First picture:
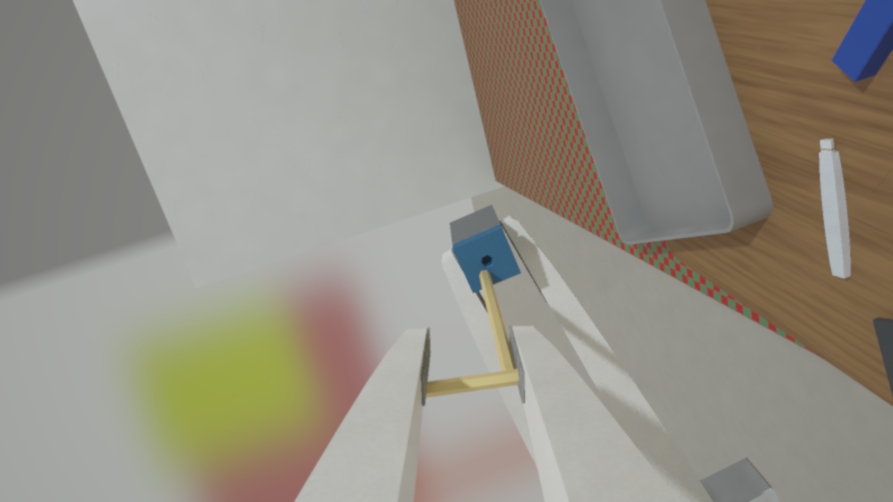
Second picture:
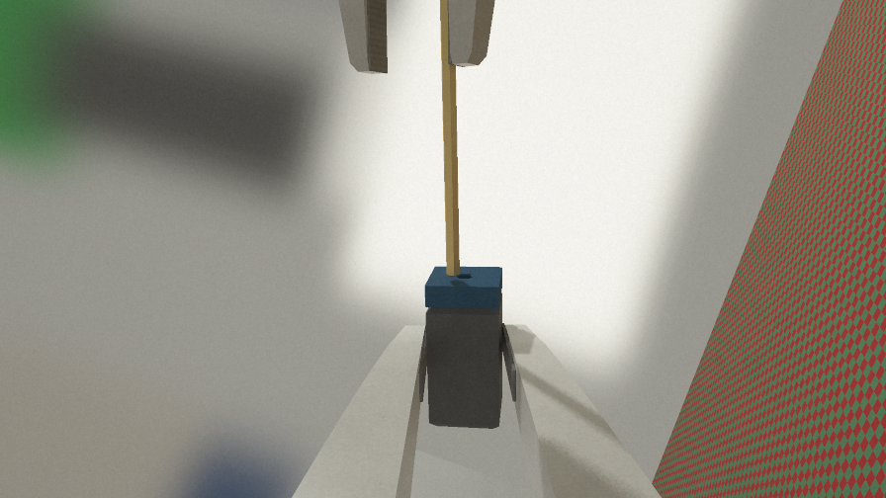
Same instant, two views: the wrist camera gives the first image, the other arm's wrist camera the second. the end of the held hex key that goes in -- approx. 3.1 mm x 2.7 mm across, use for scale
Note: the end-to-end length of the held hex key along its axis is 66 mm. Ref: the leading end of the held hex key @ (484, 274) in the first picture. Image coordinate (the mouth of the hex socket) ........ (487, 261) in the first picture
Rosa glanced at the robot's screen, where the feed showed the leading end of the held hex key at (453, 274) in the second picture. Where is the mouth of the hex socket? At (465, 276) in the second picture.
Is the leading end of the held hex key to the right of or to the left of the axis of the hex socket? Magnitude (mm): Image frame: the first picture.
2 mm left
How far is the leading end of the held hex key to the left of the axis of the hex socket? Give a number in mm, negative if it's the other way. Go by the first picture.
2
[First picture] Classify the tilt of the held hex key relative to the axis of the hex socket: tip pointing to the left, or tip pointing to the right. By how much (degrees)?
0.1° right
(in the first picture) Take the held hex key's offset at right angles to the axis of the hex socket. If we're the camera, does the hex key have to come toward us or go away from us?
toward us
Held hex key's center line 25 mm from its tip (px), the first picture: (492, 305)
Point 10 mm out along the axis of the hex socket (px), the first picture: (490, 271)
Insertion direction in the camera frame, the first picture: [-0.03, -0.28, 0.96]
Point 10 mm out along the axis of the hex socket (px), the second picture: (464, 231)
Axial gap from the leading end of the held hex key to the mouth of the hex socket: 1 mm
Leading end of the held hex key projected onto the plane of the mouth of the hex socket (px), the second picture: (453, 279)
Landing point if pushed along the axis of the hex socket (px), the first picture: (484, 273)
